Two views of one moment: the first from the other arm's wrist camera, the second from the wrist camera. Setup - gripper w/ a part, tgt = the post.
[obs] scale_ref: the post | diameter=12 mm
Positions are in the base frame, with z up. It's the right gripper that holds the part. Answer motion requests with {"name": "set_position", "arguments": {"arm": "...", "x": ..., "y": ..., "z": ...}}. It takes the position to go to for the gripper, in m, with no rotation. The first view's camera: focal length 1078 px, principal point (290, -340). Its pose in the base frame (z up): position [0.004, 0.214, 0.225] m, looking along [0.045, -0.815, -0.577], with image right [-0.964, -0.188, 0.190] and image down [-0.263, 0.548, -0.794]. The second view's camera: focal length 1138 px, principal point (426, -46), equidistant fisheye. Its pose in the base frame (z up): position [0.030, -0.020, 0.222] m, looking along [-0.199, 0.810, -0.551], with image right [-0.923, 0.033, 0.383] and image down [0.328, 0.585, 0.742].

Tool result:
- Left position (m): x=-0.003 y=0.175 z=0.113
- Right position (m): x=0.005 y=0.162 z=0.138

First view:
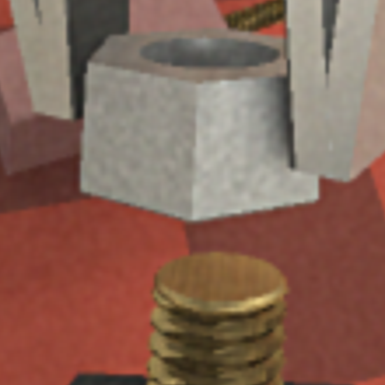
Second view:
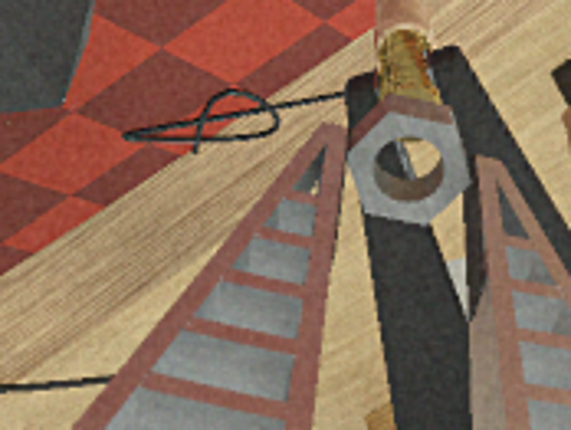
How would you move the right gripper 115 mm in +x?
{"name": "set_position", "arguments": {"arm": "right", "x": 0.120, "y": 0.162, "z": 0.138}}
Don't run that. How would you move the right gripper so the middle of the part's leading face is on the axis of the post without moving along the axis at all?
{"name": "set_position", "arguments": {"arm": "right", "x": 0.003, "y": 0.160, "z": 0.136}}
